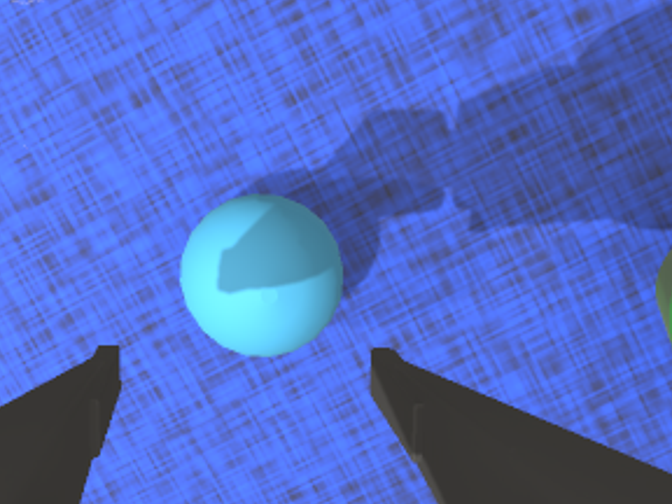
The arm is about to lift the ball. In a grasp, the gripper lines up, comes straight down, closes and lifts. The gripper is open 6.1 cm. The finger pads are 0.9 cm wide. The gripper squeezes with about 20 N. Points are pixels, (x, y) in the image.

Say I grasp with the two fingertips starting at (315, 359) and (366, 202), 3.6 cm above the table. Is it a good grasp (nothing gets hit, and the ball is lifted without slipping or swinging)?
No.
